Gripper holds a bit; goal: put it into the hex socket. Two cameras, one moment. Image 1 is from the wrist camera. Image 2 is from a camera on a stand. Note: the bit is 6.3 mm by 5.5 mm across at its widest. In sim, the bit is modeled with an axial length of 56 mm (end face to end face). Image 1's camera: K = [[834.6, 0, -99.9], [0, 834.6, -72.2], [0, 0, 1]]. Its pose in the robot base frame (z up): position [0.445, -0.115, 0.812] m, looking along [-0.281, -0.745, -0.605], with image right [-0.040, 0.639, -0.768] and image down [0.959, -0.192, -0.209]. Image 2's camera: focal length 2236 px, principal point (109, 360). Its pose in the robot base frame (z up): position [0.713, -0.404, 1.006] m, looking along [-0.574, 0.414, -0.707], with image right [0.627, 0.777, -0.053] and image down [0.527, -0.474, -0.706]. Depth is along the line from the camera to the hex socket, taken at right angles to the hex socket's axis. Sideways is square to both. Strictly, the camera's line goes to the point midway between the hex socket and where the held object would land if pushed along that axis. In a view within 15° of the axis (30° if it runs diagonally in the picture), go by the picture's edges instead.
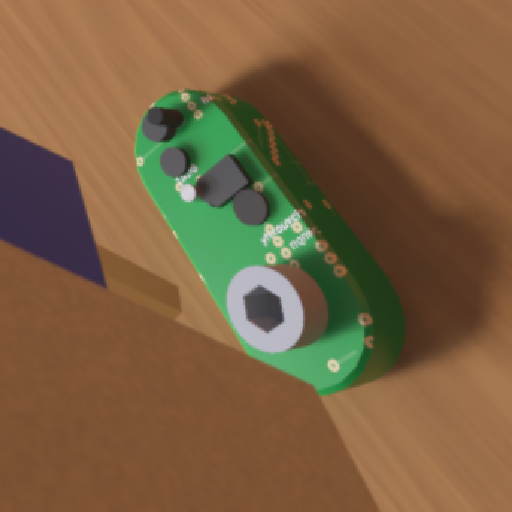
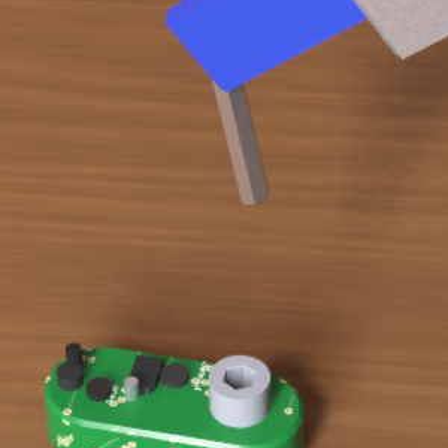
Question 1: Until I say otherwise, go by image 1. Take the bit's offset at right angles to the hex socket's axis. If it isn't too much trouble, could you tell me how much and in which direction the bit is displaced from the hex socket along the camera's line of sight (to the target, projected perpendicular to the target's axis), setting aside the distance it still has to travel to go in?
9.5 mm toward the camera
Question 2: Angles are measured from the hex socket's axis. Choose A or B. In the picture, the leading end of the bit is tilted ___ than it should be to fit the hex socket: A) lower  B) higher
A
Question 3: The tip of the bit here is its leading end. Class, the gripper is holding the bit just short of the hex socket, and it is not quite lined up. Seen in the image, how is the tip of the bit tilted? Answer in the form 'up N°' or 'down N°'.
down 18°
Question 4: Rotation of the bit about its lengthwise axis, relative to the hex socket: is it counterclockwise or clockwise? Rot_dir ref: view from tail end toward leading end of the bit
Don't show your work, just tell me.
Counterclockwise
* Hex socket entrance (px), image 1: (263, 308)
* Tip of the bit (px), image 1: (162, 304)
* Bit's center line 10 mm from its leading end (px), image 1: (116, 281)
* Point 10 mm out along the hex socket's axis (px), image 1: (231, 312)
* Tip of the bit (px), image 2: (256, 199)
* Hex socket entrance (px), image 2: (239, 377)
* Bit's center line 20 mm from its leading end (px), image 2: (234, 109)
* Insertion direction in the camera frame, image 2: [0.05, 0.71, 0.71]
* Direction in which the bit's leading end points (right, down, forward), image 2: [0.24, 0.84, 0.49]
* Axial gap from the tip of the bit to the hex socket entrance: 41.5 mm
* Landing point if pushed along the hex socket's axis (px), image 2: (257, 346)
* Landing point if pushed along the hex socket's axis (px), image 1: (315, 287)
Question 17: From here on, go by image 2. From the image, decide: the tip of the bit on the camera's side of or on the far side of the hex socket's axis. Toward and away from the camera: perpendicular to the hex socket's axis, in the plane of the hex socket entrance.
Far side
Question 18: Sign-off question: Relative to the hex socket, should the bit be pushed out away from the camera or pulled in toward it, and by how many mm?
In toward the camera, 9.0 mm
